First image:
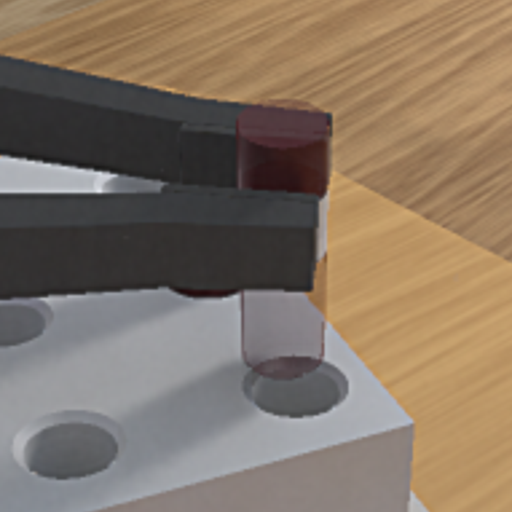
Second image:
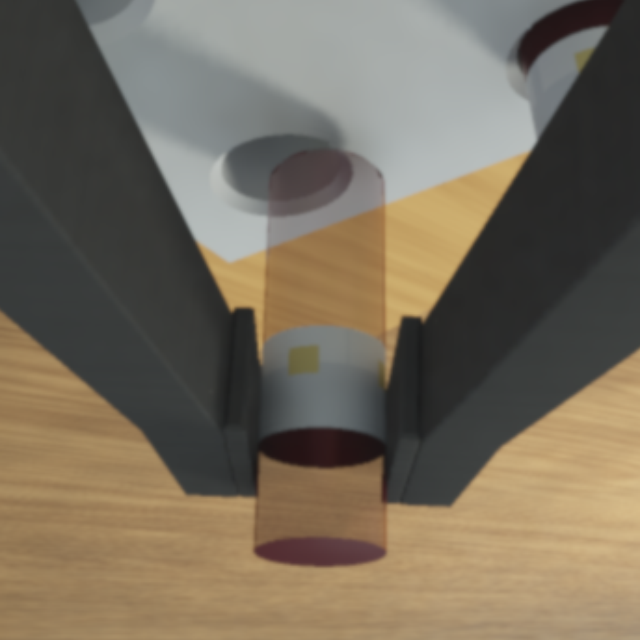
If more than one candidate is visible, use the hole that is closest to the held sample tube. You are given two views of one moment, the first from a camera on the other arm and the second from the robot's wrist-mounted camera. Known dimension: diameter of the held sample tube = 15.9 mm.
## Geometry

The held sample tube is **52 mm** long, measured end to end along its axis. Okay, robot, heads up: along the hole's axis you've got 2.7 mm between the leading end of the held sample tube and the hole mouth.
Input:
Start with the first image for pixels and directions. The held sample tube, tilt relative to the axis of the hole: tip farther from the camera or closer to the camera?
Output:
farther
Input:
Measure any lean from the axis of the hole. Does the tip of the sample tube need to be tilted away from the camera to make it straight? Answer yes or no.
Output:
no
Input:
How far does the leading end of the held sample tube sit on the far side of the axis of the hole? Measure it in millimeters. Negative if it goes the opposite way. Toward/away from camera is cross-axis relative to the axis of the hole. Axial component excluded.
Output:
6
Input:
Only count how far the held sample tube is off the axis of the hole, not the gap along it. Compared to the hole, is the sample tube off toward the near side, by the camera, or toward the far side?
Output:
Toward the far side, 6 mm.
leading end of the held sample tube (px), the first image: (283, 355)
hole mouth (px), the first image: (295, 385)
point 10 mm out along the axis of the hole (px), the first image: (296, 342)
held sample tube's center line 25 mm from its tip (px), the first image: (282, 250)
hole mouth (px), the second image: (282, 178)
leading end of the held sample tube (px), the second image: (327, 179)
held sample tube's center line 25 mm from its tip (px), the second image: (324, 344)
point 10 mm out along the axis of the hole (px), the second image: (287, 239)
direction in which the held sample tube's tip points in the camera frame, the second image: [0.00, -0.93, 0.36]
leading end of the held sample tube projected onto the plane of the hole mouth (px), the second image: (325, 162)
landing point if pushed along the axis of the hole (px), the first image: (283, 366)
